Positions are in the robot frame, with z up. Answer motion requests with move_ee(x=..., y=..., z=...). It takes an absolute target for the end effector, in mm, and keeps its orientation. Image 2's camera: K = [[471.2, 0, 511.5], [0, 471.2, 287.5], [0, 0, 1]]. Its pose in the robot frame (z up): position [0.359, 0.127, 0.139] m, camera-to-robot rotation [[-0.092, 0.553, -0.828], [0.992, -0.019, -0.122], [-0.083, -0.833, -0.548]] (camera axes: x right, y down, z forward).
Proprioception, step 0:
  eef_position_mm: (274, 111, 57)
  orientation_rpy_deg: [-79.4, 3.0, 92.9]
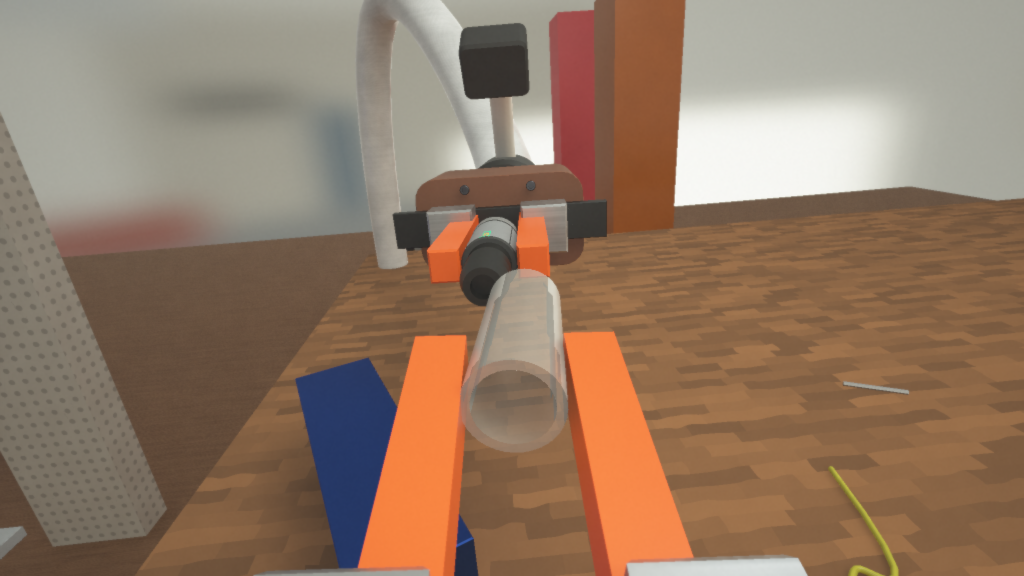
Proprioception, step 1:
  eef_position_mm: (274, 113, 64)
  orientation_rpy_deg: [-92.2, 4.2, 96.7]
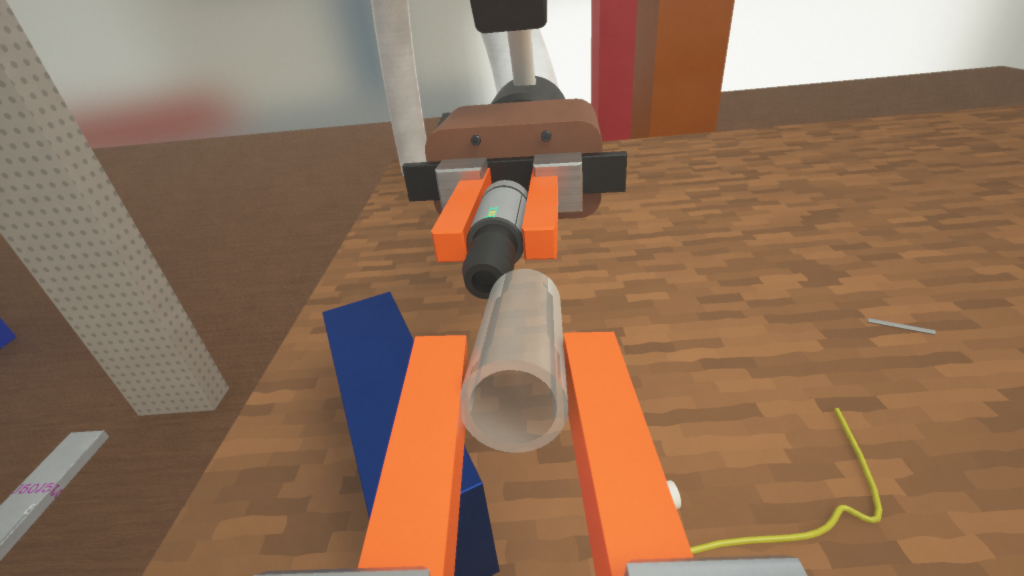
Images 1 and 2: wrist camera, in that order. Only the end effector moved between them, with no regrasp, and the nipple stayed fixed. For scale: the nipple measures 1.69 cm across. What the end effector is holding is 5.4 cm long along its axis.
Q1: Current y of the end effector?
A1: 113
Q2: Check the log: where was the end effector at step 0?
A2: (274, 111, 57)
